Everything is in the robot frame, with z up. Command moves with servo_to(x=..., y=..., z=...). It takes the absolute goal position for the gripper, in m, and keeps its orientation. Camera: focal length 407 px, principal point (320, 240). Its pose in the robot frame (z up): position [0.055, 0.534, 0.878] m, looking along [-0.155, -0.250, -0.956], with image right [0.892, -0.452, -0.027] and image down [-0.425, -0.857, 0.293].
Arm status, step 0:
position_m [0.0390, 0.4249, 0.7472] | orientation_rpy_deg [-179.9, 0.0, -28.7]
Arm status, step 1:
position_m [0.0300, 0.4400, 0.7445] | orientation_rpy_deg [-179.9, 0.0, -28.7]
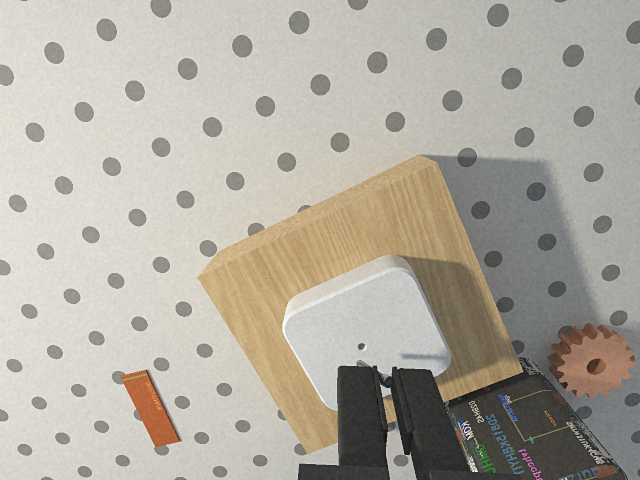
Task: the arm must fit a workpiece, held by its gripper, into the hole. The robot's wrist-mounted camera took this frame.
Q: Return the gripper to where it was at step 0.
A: servo_to(x=0.0390, y=0.4249, z=0.7472)

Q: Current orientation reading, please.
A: [-179.9, 0.0, -28.7]

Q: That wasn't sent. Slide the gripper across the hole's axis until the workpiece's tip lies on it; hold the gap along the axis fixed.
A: servo_to(x=0.0322, y=0.4399, z=0.7445)
